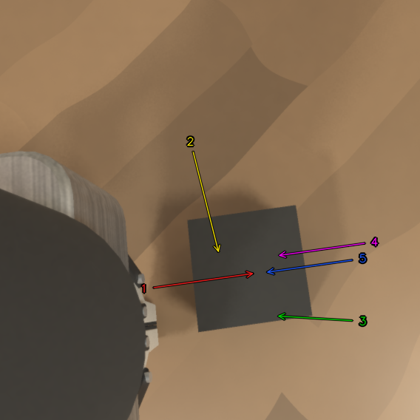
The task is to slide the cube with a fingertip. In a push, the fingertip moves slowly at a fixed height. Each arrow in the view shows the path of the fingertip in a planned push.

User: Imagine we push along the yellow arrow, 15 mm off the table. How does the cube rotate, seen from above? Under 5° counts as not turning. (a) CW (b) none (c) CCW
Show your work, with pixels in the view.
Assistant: The push goes from [193, 151] to [218, 251].
In the view, it goes mostly down.
The center of mass is at [252, 270].
The push's line passes left of the center of mass.
Pushing down, left of the center of mass, turns it counterclockwise.
Answer: c
